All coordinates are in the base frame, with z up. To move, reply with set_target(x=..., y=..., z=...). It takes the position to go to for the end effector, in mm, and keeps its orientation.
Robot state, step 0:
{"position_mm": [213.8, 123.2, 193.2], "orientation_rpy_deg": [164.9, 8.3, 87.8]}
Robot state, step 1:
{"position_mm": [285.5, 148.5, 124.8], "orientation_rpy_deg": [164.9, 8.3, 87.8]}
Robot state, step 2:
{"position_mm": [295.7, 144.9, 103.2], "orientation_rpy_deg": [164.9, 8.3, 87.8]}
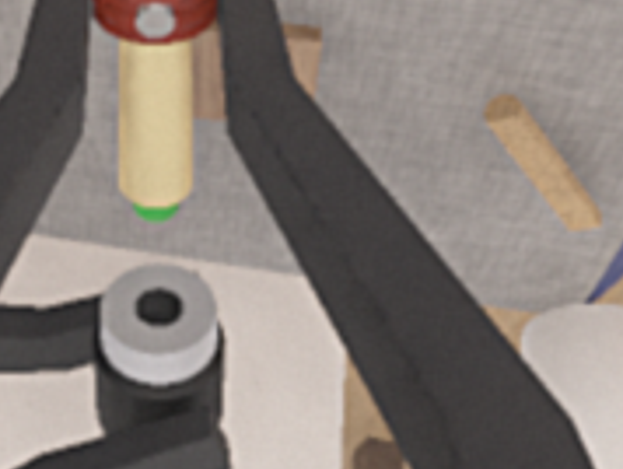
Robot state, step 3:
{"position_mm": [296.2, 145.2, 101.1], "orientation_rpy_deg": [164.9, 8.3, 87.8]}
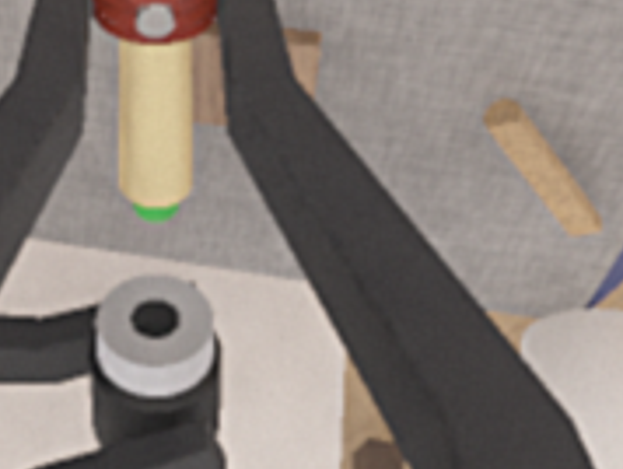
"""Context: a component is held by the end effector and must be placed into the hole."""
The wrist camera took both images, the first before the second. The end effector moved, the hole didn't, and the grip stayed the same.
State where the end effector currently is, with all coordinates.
[296.2, 145.2, 101.1]
